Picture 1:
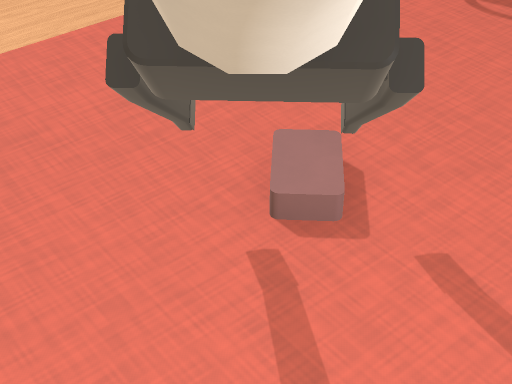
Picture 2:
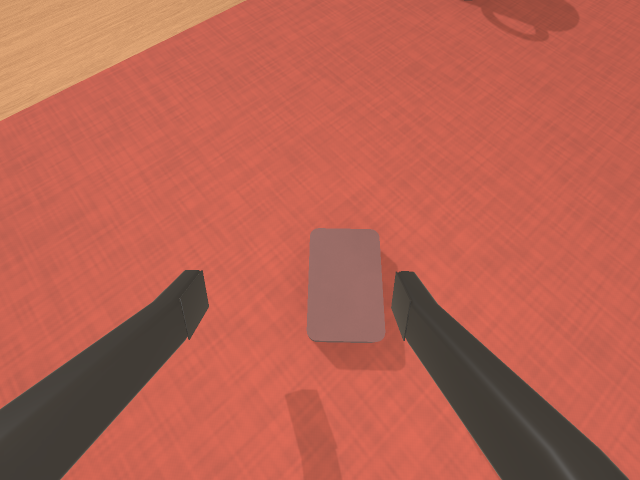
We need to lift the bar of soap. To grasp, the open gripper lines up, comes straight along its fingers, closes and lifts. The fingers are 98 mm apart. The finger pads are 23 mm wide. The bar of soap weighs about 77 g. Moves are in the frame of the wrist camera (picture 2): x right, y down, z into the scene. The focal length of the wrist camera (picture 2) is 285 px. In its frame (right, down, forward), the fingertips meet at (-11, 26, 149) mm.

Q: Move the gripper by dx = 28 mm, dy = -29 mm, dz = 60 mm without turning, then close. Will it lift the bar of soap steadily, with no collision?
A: Yes

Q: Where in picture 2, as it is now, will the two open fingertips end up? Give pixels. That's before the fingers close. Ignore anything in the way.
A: (276, 235) and (410, 236)
